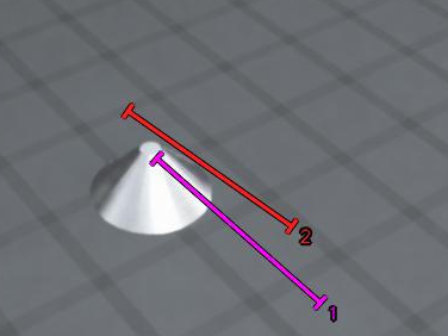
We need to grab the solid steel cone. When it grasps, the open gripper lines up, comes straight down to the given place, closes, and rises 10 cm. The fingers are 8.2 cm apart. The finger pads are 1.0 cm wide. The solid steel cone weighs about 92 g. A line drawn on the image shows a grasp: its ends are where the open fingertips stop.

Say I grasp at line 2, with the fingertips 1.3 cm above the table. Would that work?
No
